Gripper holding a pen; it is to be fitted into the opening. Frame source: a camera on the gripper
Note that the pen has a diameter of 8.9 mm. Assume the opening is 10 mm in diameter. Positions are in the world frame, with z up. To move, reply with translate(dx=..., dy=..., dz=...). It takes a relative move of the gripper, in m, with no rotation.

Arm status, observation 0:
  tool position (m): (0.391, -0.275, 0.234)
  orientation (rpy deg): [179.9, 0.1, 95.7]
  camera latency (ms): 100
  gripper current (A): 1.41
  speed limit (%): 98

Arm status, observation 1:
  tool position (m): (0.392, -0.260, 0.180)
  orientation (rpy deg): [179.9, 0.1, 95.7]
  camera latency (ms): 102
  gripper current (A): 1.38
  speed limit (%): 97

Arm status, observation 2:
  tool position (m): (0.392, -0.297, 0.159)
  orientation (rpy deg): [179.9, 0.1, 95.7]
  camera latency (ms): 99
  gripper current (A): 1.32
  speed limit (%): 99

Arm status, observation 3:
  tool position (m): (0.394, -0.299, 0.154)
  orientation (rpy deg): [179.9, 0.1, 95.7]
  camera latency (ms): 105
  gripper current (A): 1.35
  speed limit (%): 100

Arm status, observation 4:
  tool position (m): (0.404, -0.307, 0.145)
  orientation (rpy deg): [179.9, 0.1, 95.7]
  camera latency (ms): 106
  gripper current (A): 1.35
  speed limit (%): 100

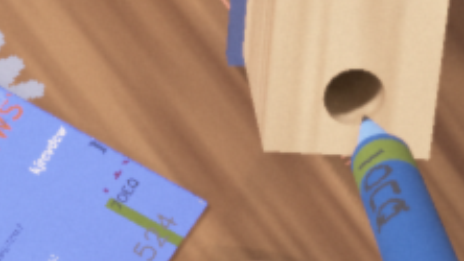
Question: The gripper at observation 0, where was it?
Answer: (0.391, -0.275, 0.234)
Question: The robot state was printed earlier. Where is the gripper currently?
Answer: (0.404, -0.307, 0.145)
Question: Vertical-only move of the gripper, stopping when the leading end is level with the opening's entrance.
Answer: translate(dx=0.000, dy=0.000, dz=-0.008)
